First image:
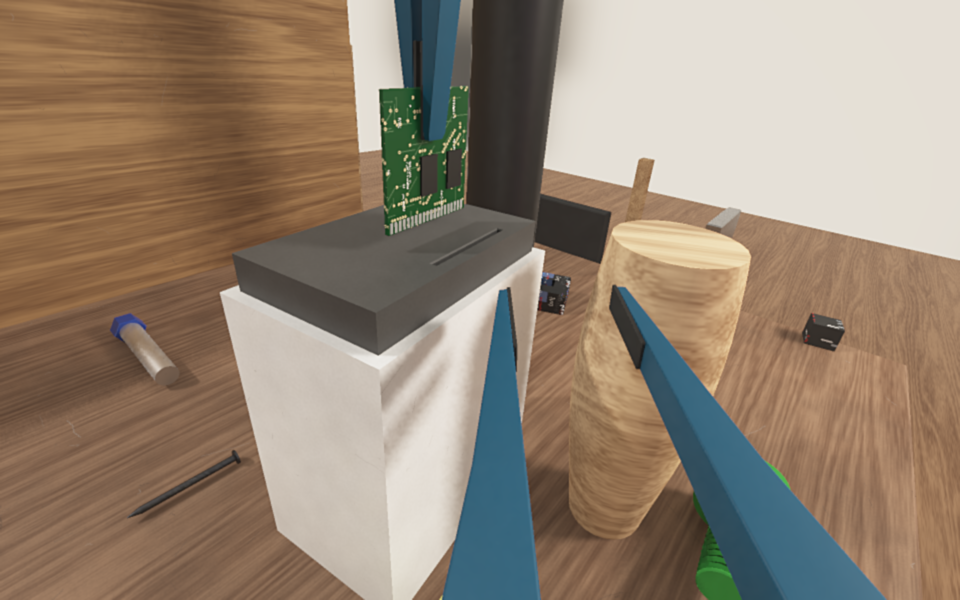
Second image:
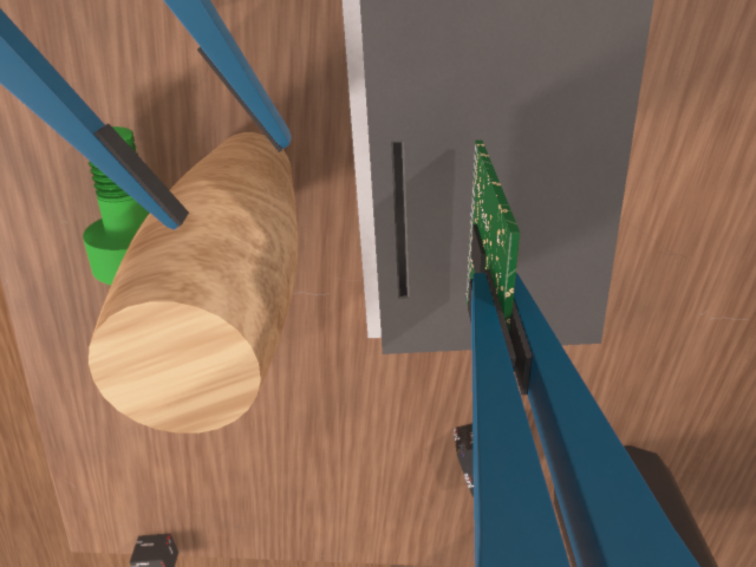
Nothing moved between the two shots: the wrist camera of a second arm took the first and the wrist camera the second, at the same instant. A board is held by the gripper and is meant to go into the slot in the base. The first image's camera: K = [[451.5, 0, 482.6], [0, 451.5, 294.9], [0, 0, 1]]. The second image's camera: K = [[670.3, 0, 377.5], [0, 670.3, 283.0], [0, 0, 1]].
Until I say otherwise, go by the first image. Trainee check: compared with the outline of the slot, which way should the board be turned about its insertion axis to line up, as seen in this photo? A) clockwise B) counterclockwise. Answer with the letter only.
B
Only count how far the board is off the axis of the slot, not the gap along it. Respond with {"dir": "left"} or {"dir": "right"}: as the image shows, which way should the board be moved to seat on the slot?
{"dir": "right"}
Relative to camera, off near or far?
Far
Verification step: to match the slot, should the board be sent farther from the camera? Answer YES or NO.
NO
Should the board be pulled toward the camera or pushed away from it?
pulled
